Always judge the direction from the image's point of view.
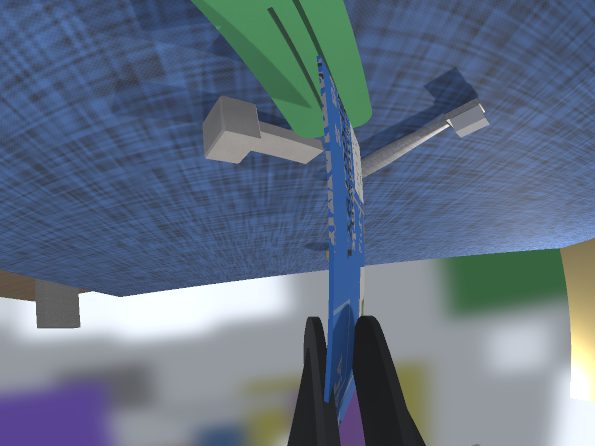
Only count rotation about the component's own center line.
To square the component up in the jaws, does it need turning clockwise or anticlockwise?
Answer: Clockwise
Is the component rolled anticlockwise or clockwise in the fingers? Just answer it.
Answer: Anticlockwise
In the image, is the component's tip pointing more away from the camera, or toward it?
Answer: Away
